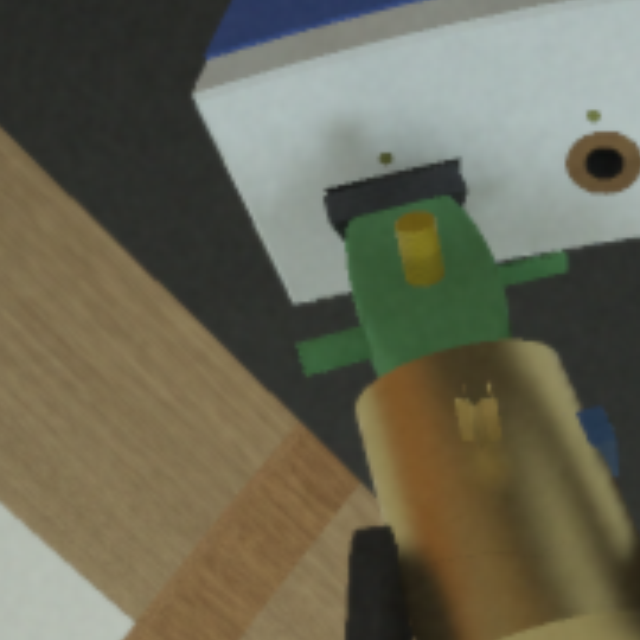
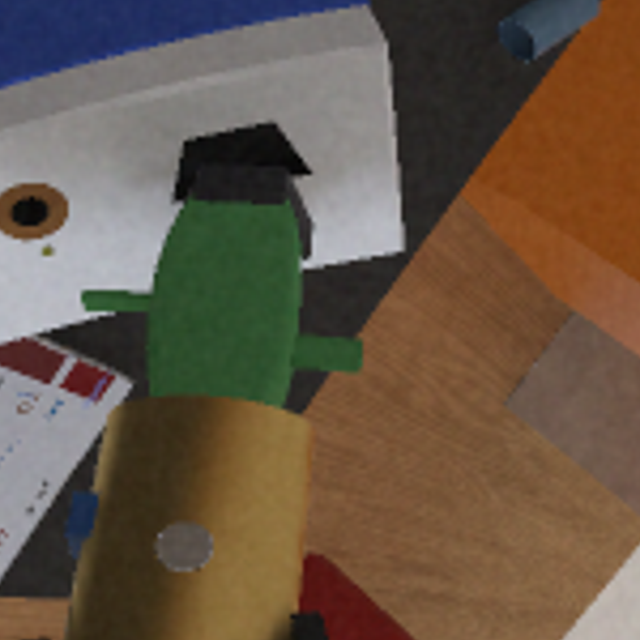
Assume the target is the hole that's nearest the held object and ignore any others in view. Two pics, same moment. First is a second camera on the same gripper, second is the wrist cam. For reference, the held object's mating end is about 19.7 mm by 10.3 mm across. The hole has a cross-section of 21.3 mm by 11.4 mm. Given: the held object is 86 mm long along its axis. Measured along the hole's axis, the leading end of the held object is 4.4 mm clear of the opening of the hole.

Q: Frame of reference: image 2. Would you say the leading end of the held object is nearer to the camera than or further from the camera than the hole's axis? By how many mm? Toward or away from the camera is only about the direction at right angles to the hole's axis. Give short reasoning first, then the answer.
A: Image 2: tip at [245, 189], hole at [235, 159]
Image 1: tip at [394, 206], hole at [403, 202]
Let g be the gap along the axis, d the offset away from image 2's camera, and s the offset to the right in image 2
s ≈ 0.1 mm
In image 2 it looks 4.7 mm out along the axis: 0.62 g + 0.78 d = 4.7
In image 1 it looks 0.7 mm out along the axis: 0.56 g - 0.74 d + 0.36 s = 0.7
Solving: g = 4.5 mm, d = 2.5 mm
Answer: 2.5 mm further

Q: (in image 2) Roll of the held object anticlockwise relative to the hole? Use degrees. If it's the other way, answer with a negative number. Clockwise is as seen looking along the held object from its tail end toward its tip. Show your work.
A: Across its tip, its midline runs from [182, 187] to [307, 193]
Matched to the hole, that would run from [183, 193] to [307, 187]
So it's rolled about 8° clockwise
Answer: -8

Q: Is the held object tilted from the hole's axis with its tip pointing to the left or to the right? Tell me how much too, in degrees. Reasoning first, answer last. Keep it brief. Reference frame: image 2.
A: Tip at [245, 189]
50 mm back along its center line: [203, 469]
If it were straight, that would be at [315, 459]
The difference has a component of 111.7 px to the left
At about 8.57 px/mm, that's 111.7 / 8.57 = 13.0 mm
Its tail end leans asin(13.0 / 50) = 15° that way, so its tip points to the right
Answer: 15° right
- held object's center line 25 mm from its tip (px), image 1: [427, 299]
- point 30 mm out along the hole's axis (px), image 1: [386, 328]
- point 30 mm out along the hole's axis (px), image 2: [274, 299]
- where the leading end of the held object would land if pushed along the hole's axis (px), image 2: [239, 172]
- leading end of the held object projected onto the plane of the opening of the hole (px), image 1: [396, 190]

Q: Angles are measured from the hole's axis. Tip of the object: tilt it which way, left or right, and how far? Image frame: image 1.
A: 14° to the right
